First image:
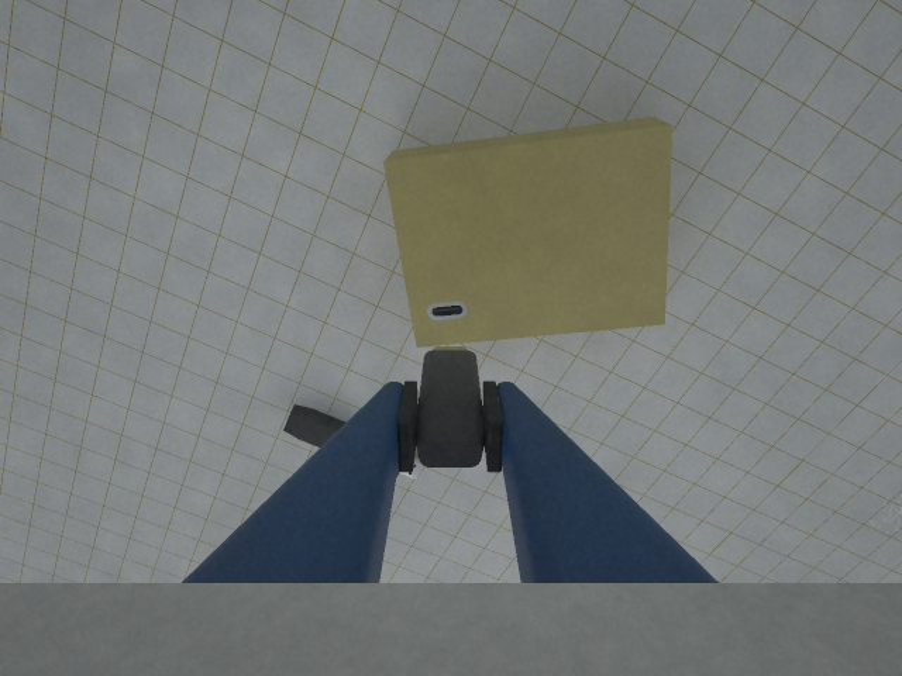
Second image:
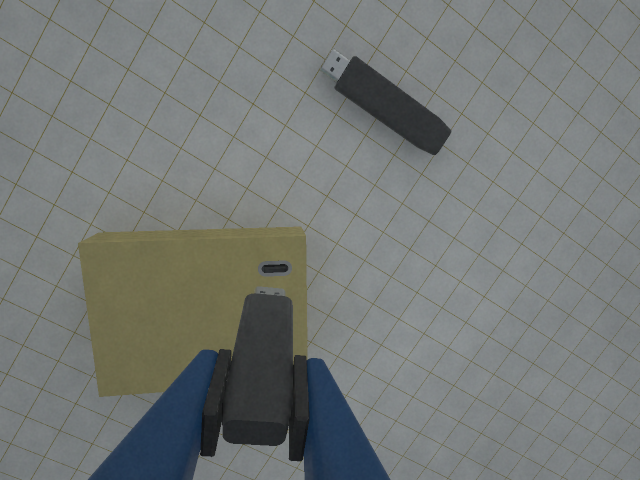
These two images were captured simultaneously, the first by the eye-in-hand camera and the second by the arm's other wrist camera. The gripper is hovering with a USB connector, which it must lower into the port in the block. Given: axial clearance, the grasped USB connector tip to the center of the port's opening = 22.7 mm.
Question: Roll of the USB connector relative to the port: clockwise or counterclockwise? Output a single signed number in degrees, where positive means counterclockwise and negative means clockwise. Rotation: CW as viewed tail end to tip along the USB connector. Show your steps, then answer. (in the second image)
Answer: Across its tip, its midline runs from [254, 289] to [285, 292]
Matched to the port, that would run from [254, 291] to [285, 290]
So it's rolled about 7° clockwise
Answer: -7
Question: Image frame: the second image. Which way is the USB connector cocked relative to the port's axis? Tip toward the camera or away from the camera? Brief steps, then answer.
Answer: If it were straight, the USB connector would be seen about 19° from end-on
It's seen about 27° from end-on
Its tail end leans 27 - 19 = 8° away from the camera, so its tip points toward the camera
Answer: Toward
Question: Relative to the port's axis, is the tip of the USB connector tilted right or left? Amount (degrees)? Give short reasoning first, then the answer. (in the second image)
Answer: Tip at [269, 291]
30 mm back along its center line: [262, 360]
If it were straight, that would be at [272, 341]
The difference has a component of 12.2 px left
At about 5.1 px/mm, that's 12.2 / 5.1 = 2.4 mm
Its tail end leans asin(2.4 / 30) = 5° that way, so its tip points right
Answer: Right, 5°
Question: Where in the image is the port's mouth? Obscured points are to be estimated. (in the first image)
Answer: [447, 310]
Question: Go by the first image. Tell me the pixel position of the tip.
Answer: [450, 350]
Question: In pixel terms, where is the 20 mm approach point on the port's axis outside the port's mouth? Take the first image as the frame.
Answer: [442, 345]
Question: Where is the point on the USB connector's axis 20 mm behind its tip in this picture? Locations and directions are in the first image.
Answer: [450, 383]
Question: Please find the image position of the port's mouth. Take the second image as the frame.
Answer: [275, 268]
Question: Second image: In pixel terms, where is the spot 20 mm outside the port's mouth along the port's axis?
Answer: [277, 288]
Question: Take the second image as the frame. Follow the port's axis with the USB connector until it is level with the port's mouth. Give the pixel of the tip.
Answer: [268, 267]
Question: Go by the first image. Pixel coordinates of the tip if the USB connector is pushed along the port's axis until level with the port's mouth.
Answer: [454, 311]
